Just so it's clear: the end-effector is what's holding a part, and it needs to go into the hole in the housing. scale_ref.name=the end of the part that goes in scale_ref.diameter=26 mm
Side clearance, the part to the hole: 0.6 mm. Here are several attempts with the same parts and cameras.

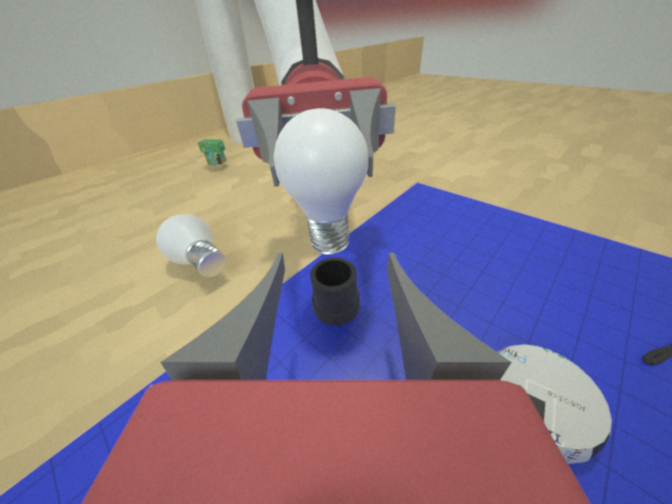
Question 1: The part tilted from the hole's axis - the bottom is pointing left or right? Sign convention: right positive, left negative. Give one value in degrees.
0

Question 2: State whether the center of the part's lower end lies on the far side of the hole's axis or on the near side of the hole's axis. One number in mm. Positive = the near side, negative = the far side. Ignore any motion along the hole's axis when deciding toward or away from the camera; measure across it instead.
0.0

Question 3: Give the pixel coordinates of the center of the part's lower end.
[330, 243]

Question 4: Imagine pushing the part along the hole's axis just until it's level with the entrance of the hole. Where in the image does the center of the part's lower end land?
[333, 272]

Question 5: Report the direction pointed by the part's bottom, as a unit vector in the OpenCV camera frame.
[0.07, 0.75, 0.66]

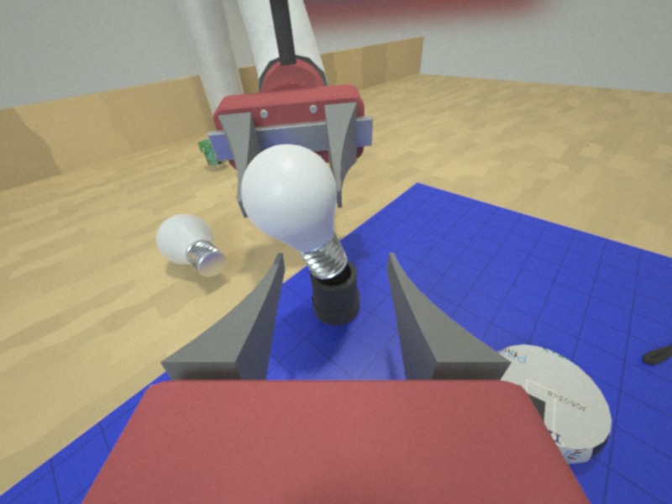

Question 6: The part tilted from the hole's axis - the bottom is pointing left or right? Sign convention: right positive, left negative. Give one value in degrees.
+17

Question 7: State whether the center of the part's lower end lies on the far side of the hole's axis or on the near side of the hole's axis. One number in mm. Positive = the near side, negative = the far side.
+11.2

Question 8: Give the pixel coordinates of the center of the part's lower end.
[329, 265]

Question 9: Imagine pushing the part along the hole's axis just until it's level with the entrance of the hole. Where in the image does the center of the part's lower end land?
[331, 284]

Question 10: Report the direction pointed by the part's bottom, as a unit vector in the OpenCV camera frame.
[0.36, 0.70, 0.62]

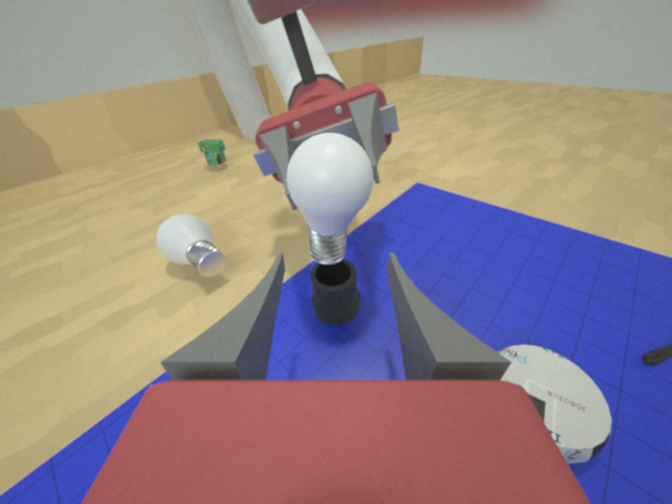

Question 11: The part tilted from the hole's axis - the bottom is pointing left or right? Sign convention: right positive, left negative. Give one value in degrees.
-7

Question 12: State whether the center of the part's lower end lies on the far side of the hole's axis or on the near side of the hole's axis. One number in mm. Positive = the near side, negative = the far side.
-4.9

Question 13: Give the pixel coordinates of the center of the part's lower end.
[327, 253]

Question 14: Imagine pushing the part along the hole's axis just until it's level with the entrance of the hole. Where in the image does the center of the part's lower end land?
[329, 268]

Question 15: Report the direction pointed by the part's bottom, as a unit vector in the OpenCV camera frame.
[-0.05, 0.76, 0.64]
